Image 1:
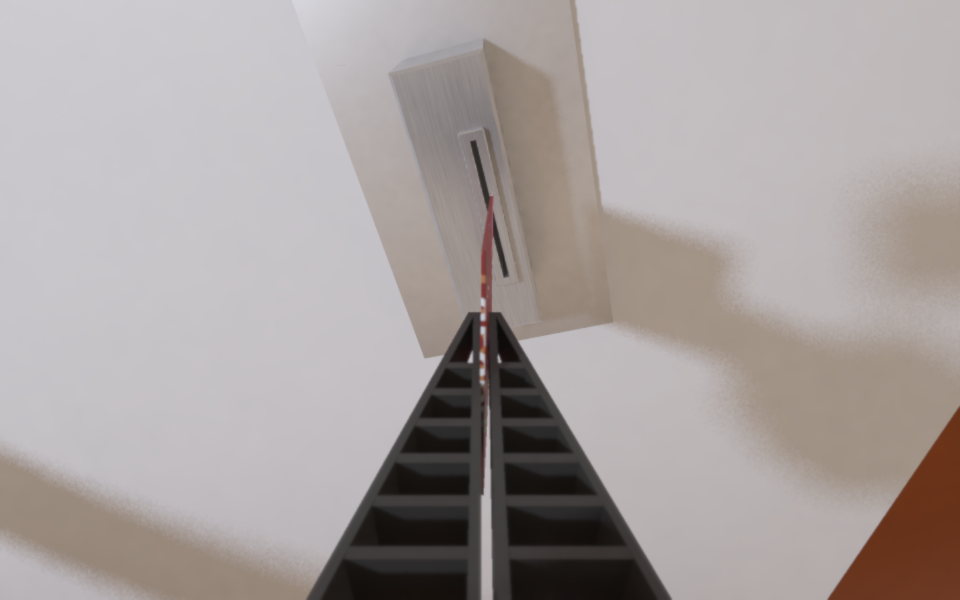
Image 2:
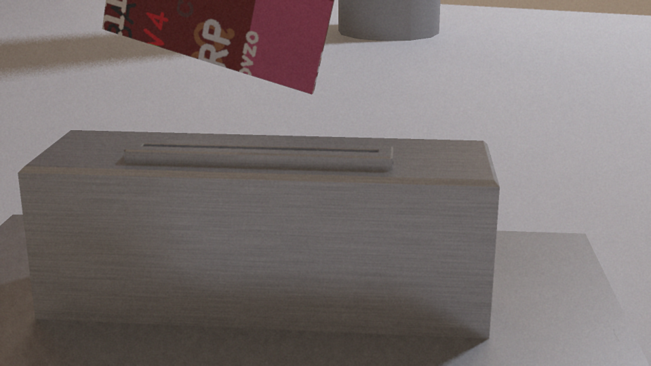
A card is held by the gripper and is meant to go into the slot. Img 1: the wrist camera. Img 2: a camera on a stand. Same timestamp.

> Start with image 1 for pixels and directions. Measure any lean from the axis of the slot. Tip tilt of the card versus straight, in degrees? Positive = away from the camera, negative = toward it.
+12°
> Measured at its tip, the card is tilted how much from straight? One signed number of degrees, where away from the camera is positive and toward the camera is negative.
+12°
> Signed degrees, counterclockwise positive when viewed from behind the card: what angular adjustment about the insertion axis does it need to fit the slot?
+14
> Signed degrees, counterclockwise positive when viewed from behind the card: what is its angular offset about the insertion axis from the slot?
-14
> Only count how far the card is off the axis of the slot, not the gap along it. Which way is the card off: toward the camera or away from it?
Away from the camera, 13.0 mm.
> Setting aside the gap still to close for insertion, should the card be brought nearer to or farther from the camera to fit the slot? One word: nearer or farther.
nearer
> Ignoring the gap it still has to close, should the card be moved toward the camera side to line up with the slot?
Yes
